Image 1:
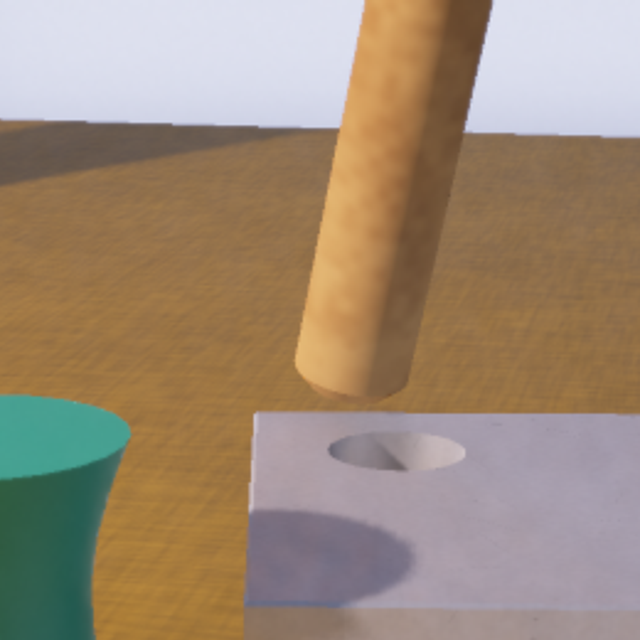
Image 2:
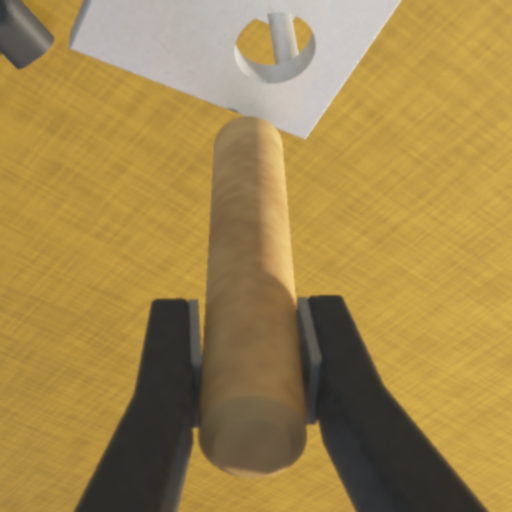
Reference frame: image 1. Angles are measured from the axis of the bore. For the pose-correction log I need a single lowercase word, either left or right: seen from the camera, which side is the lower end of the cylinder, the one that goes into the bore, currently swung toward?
left
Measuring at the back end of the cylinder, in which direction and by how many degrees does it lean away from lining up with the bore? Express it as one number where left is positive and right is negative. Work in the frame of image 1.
-10°
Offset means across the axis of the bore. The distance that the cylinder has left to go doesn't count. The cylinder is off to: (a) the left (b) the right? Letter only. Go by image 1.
a
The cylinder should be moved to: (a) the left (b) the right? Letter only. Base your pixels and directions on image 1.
b
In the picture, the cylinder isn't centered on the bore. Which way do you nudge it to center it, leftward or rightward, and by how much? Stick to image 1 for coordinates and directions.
Rightward, 6 mm
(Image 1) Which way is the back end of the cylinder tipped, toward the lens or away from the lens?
Toward the lens
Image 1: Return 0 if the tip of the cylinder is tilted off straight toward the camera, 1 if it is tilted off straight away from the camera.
1
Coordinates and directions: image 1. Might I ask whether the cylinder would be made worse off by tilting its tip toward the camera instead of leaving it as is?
No
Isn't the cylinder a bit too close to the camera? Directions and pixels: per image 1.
No
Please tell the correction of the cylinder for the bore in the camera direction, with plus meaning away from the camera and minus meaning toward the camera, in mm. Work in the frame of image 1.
-19 mm
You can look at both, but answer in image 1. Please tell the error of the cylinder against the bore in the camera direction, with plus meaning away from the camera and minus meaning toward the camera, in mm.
+19 mm
